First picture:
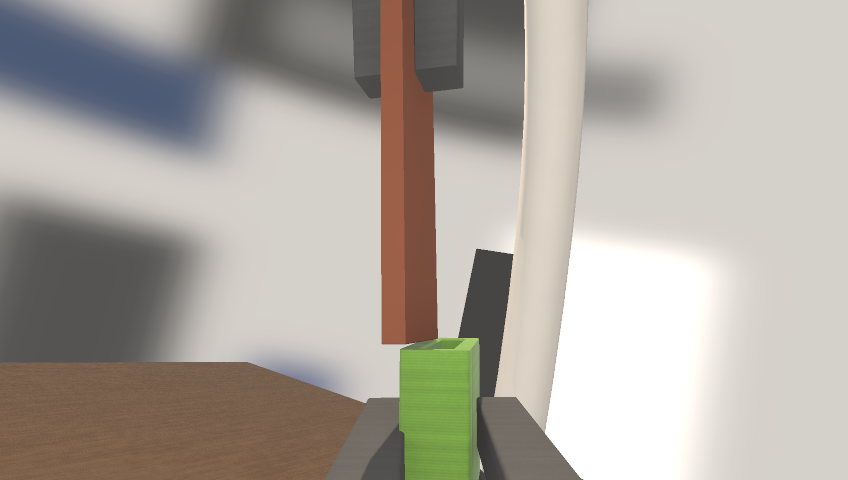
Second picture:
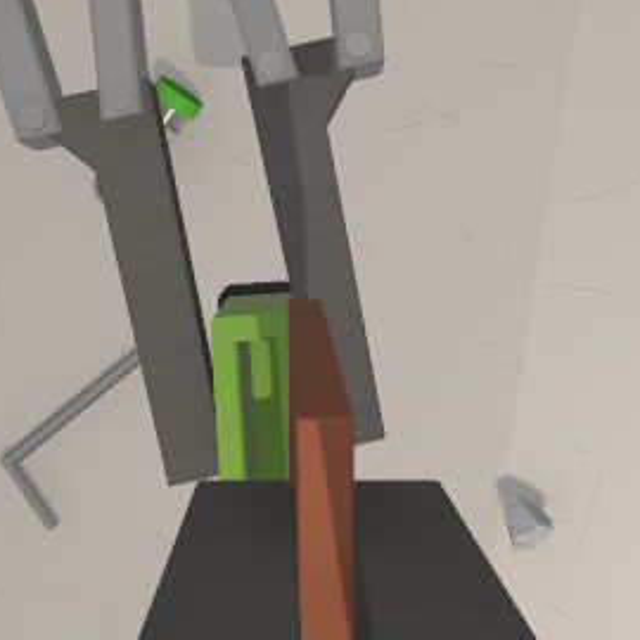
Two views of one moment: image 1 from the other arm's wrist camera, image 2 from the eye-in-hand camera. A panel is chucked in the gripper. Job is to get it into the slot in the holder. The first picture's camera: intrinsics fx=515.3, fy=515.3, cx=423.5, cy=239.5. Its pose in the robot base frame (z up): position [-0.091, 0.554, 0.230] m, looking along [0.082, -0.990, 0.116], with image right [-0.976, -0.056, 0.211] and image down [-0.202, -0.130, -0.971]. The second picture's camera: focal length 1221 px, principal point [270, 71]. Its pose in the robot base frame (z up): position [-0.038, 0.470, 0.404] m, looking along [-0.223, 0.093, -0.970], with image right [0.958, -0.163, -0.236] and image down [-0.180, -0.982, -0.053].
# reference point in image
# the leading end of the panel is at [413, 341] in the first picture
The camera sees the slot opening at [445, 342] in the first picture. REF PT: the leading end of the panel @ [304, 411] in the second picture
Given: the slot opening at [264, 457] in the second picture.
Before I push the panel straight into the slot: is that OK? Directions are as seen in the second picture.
Not yet. Roll the panel 4 degrees counterclockwise, as seen from its back end. Shift the panel 6 mm left and 7 mm down in the image. Then guide it straight in.
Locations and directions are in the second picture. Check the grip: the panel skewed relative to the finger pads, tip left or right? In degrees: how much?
0 degrees
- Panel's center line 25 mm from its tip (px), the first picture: [412, 232]
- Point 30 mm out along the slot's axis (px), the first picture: [445, 217]
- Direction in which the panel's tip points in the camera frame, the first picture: [0.02, 0.99, -0.16]
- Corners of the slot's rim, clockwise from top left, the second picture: [236, 342], [276, 339], [293, 574], [252, 577]
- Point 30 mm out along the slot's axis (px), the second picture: [255, 510]
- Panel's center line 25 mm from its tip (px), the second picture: [309, 452]
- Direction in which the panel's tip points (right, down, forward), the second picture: [0.01, 0.06, 1.00]
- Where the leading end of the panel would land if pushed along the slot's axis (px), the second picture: [305, 410]
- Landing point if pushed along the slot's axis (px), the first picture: [413, 344]
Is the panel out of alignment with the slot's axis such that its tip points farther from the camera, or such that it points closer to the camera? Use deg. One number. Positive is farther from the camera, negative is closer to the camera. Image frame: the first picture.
-2
